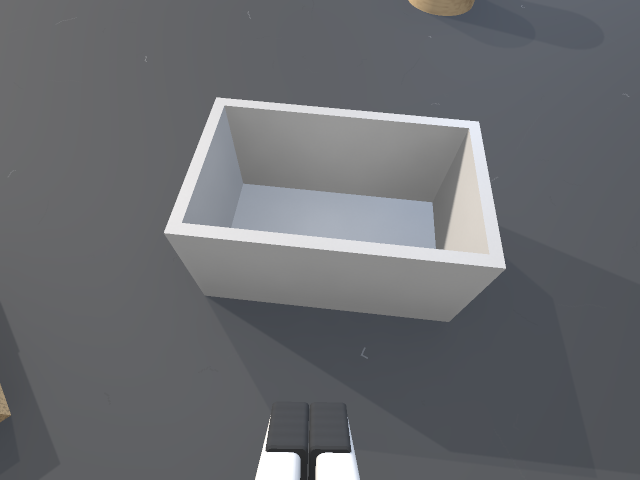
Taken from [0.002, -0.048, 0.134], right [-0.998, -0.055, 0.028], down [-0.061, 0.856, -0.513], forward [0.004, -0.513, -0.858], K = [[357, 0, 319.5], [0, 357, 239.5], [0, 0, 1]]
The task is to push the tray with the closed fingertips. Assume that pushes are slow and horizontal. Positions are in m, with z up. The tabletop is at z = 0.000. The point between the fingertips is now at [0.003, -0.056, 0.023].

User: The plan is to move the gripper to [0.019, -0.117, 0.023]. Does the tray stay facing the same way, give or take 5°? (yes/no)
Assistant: no
